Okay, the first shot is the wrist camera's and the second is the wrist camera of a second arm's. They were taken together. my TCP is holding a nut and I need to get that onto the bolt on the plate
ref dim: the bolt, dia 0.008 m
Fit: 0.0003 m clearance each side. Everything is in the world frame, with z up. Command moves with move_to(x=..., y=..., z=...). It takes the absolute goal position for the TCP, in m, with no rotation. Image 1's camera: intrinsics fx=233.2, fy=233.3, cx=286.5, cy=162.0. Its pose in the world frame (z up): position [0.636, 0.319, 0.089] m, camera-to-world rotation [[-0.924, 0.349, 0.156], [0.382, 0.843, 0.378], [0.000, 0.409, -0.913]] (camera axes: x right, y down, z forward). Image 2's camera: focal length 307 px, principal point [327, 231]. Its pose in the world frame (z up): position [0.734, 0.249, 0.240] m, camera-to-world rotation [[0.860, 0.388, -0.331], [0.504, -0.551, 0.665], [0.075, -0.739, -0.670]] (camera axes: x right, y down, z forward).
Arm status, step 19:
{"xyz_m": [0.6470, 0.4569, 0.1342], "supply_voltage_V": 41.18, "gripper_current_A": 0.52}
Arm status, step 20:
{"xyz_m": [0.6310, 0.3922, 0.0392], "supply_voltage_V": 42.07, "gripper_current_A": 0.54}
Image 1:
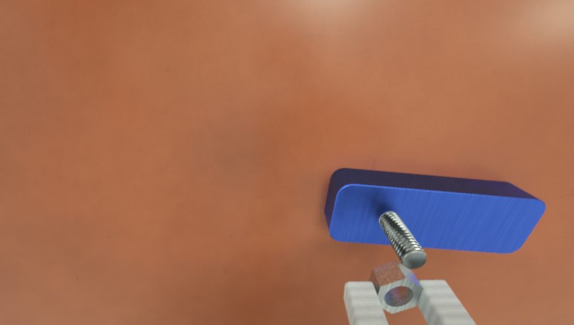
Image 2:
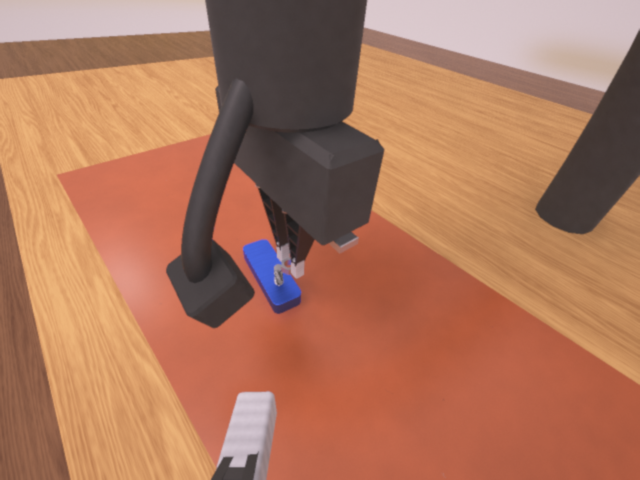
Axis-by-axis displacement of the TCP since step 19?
[-0.0160, -0.0647, -0.0950]

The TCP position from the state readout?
[0.6310, 0.3922, 0.0392]

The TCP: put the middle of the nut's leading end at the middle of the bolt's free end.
move_to(x=0.6219, y=0.3886, z=0.0388)
